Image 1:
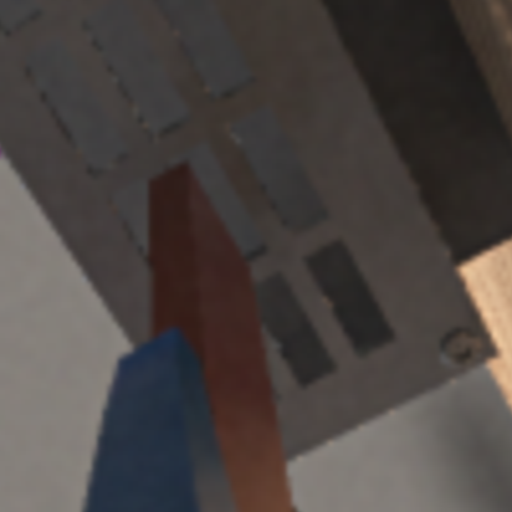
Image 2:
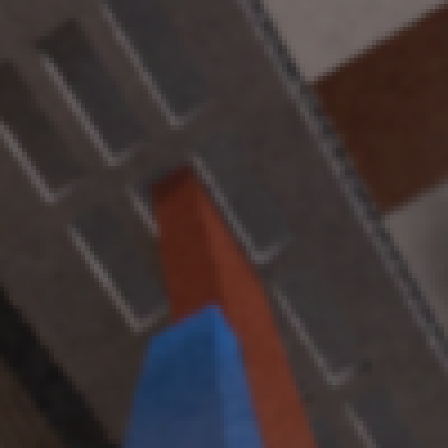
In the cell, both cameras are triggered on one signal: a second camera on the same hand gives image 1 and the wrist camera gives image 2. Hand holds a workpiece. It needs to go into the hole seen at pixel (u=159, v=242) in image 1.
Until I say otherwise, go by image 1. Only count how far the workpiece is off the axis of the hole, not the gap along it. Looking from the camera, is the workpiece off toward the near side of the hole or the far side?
Near side

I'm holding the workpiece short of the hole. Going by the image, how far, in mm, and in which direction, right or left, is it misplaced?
6.8 mm, right

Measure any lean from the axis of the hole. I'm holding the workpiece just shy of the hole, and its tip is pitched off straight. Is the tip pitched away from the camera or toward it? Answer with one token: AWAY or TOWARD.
TOWARD

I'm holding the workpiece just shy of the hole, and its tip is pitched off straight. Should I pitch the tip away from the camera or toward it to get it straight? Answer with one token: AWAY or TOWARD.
AWAY

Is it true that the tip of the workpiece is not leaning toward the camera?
No

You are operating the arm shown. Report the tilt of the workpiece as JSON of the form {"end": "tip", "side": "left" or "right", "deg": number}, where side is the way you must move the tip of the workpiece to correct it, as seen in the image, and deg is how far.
{"end": "tip", "side": "left", "deg": 2}
